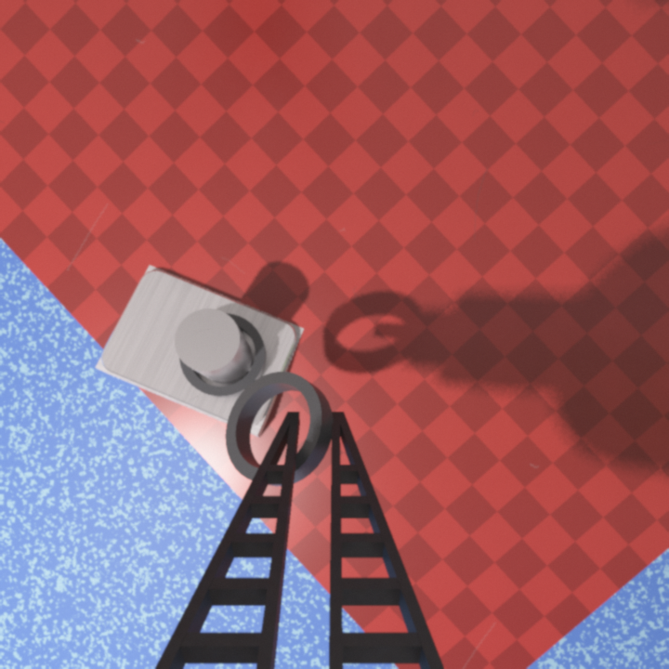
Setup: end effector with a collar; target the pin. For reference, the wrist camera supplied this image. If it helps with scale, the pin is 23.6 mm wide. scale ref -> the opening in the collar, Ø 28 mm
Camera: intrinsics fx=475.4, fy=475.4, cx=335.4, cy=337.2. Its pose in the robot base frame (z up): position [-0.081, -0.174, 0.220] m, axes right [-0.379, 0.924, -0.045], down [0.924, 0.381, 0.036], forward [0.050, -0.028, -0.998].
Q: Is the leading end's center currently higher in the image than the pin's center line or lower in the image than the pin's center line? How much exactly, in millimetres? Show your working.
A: Leading end at (285, 430), pin at (207, 339)
Gap along the axis ≈ 9.4 mm
Pushed straight on, it lands at (286, 431)
Its miss has a component of 91.1 px down in the image
Scale that way ≈ 2.77 px/mm
Offset = 91.1 / 2.77 = 32.9 mm
Answer: Lower, 32.9 mm
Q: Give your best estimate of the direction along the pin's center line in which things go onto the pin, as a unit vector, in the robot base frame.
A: [0.26, 0.00, -0.97]
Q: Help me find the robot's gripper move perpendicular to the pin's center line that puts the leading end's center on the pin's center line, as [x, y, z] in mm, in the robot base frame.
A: [-18.6, -39.8, -5.0]
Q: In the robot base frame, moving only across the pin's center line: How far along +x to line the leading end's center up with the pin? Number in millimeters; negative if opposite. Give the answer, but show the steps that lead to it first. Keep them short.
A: Move right ≈ -29.5 mm, along [-0.37, 0.93, -0.10]
Move down in the image ≈ -32.9 mm, along [0.89, 0.38, 0.24]
x: -29.5 × -0.37 + -32.9 × 0.89 = -18.4 mm
Answer: -18.4
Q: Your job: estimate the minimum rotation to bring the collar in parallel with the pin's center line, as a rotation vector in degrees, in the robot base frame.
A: [-30, 1, -8]
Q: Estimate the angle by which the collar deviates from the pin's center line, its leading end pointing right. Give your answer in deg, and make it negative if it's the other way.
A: 28
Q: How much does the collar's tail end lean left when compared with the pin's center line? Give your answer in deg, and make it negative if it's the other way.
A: 28
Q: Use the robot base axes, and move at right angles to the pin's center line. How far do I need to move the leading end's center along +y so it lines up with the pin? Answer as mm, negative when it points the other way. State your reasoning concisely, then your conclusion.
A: Move right ≈ -29.5 mm, along [-0.37, 0.93, -0.10]
Move down in the image ≈ -32.9 mm, along [0.89, 0.38, 0.24]
y: -29.5 × 0.93 + -32.9 × 0.38 = -39.9 mm
Answer: -39.9
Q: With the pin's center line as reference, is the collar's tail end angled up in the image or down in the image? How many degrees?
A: Up, 12°
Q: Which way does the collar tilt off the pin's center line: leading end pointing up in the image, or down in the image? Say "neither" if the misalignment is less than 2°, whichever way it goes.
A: Down
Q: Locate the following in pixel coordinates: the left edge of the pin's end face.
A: (174, 339)
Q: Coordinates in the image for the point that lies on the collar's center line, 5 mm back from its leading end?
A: (277, 427)
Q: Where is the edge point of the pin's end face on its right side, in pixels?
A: (239, 339)
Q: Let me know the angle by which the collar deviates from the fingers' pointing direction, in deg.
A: 58°
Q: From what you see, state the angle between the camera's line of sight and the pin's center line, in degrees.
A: 17°
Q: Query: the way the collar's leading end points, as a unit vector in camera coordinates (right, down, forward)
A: [0.43, 0.39, 0.82]
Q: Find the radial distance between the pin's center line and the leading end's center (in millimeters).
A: 44.2 mm
